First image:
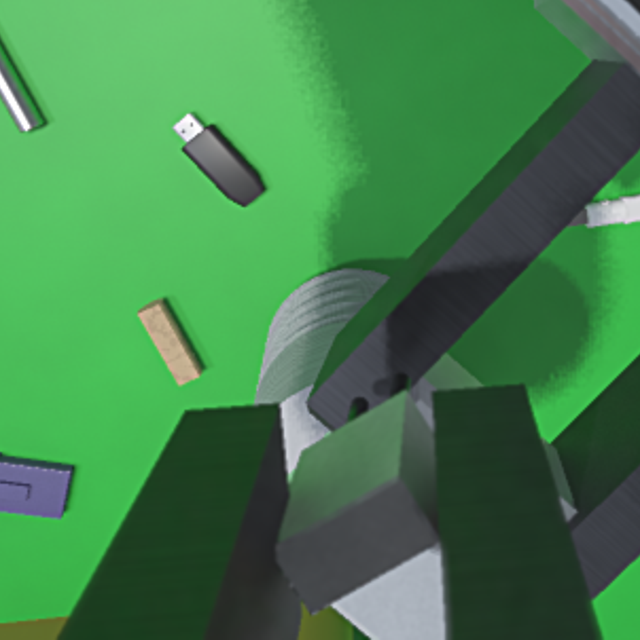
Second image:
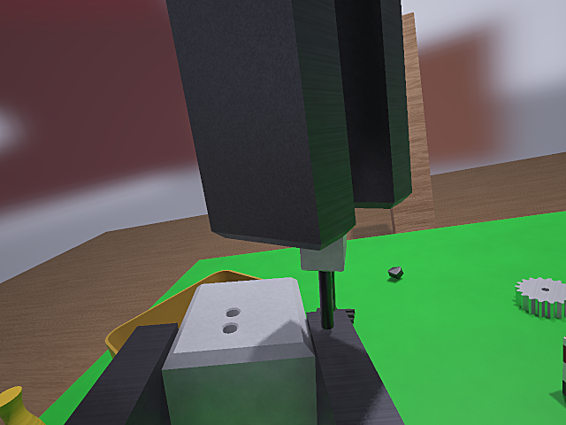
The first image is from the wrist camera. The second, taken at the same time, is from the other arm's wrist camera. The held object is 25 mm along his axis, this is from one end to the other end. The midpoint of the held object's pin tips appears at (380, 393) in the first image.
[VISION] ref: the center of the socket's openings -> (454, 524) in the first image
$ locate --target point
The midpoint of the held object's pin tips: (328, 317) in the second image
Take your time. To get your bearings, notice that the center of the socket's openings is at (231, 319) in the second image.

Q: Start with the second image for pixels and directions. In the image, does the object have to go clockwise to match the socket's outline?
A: No.

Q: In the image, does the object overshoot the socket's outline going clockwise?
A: Yes.

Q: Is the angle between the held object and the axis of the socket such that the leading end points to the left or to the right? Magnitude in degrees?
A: 1.1° right

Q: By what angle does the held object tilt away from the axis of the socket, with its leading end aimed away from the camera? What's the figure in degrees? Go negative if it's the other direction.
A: -1.7
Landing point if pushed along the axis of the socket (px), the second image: (329, 335)
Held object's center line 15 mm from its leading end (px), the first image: (366, 473)

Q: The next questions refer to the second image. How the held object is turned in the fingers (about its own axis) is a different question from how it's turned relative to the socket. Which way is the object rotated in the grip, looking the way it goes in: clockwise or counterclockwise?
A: counterclockwise

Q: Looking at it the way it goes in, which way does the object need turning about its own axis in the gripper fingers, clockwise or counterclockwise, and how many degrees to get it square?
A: 27.6° clockwise
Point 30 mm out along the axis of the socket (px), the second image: (214, 158)
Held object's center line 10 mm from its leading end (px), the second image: (326, 260)
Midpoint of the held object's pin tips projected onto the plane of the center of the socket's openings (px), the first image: (382, 380)

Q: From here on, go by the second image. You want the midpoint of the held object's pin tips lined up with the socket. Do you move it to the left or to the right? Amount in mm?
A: 17 mm left

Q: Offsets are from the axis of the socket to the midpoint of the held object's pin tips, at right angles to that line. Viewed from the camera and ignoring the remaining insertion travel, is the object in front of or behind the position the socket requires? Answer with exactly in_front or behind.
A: in_front

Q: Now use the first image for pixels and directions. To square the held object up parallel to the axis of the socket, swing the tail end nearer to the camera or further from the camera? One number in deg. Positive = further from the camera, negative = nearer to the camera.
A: -2.0

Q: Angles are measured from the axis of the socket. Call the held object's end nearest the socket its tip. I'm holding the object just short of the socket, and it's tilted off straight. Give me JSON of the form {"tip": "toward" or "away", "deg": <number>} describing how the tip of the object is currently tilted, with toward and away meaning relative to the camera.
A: {"tip": "toward", "deg": 2.0}
